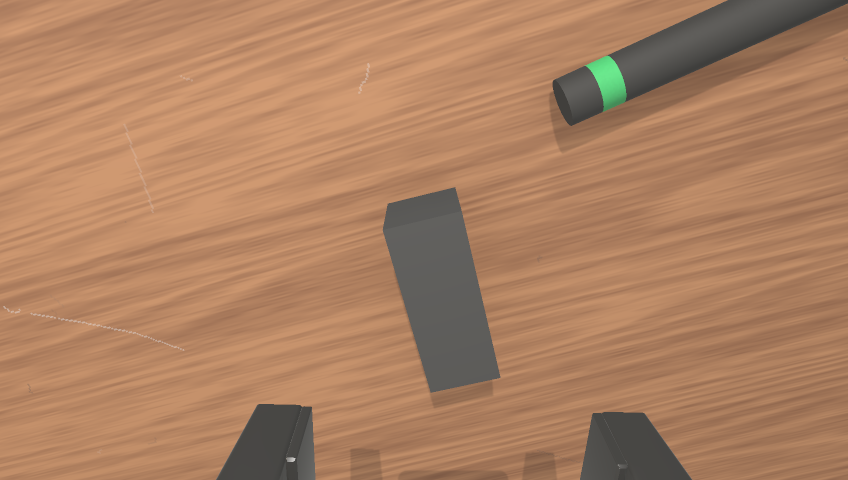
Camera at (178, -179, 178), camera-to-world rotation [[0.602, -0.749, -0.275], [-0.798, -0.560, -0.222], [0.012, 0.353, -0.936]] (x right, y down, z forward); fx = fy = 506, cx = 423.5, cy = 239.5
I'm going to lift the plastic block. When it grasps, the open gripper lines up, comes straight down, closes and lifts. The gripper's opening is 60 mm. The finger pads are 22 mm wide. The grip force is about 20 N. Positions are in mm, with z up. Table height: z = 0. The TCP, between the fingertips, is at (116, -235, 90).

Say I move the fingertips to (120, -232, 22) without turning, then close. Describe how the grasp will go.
It's held firmly, and lifts cleanly.

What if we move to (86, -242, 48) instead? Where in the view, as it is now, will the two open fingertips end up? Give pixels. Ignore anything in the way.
(308, 422) and (497, 426)

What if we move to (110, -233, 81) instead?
(301, 433) and (550, 438)

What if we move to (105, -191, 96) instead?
(86, 402) and (394, 409)

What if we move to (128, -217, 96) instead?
(265, 384) and (570, 391)

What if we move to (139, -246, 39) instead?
(418, 292) and (612, 298)

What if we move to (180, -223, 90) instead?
(455, 188) and (781, 199)
